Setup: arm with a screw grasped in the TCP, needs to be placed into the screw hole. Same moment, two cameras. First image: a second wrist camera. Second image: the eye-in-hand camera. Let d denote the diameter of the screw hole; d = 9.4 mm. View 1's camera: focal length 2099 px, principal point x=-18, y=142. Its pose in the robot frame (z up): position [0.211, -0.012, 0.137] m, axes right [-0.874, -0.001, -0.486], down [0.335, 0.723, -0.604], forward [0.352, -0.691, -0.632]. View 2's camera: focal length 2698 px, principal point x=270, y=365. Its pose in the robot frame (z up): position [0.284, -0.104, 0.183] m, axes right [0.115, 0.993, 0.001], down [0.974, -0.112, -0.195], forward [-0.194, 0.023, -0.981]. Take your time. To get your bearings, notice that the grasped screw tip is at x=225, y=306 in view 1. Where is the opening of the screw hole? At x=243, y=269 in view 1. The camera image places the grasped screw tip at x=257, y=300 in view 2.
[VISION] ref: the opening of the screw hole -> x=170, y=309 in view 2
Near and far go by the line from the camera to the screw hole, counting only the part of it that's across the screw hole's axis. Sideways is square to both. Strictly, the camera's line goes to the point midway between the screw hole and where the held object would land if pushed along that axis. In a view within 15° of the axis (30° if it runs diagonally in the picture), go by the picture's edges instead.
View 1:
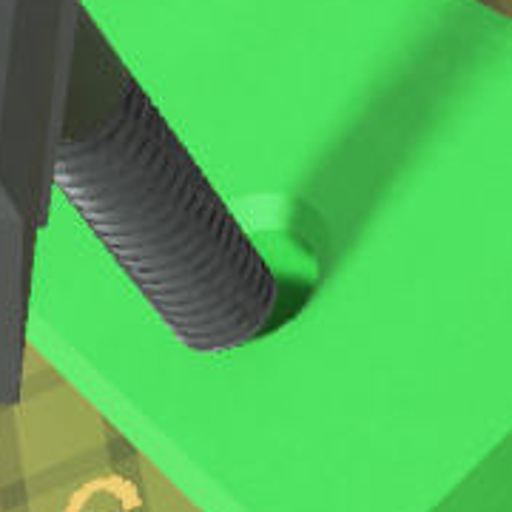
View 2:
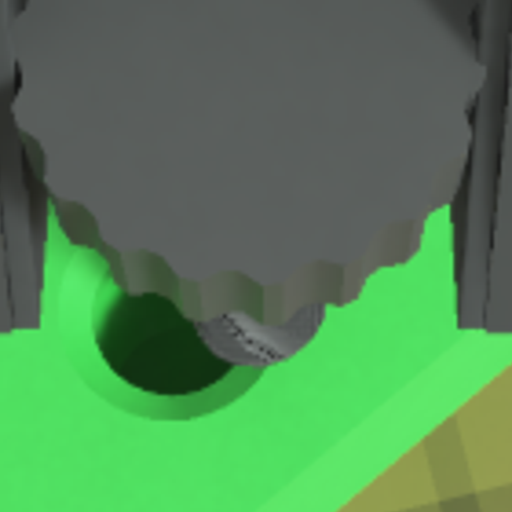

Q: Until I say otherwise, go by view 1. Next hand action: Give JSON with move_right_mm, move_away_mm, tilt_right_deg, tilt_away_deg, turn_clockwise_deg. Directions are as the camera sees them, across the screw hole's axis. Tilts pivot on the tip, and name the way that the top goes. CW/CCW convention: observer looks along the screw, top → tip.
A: {"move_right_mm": 2.5, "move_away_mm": 4.3, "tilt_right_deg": 0, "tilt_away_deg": 0, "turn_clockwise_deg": 0}
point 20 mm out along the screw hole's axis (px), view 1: x=114, y=89
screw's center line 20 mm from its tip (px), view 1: x=88, y=122
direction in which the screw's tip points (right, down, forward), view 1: [0.49, 0.61, 0.63]
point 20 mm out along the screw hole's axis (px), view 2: x=156, y=224
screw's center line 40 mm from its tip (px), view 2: x=248, y=95
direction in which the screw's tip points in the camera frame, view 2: [0.00, 0.19, 0.98]
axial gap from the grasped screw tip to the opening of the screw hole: 2.7 mm
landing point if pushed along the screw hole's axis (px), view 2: x=257, y=310
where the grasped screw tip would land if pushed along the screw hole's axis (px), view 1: x=241, y=327
